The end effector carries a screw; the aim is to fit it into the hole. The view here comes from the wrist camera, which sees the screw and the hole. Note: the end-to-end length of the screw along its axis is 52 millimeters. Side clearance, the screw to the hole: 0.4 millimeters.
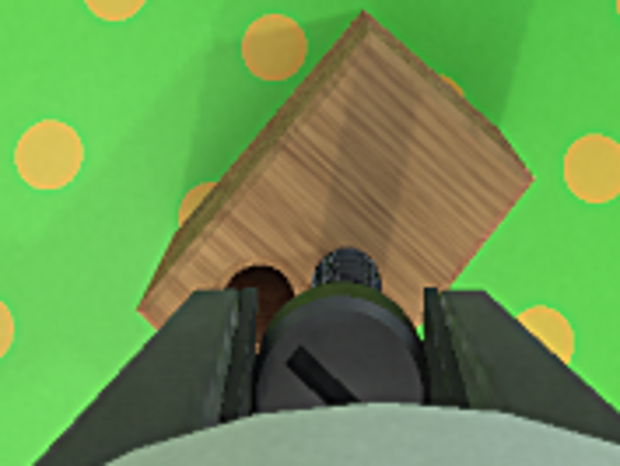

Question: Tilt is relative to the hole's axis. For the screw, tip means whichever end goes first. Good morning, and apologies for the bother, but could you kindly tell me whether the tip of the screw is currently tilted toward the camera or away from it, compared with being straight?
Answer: Away

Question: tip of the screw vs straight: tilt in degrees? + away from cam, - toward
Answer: +3°

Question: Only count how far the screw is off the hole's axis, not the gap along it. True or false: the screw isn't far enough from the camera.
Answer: True

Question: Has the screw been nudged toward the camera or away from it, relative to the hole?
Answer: Toward it
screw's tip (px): (346, 283)
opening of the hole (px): (257, 308)
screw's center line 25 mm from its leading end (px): (343, 329)
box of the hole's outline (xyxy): [220, 268, 295, 348]
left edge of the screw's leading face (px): (312, 280)
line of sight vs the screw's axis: 14 deg
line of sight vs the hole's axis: 19 deg
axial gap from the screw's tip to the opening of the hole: 0.5 mm
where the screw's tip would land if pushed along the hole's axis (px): (346, 282)
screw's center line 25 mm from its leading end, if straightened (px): (348, 341)
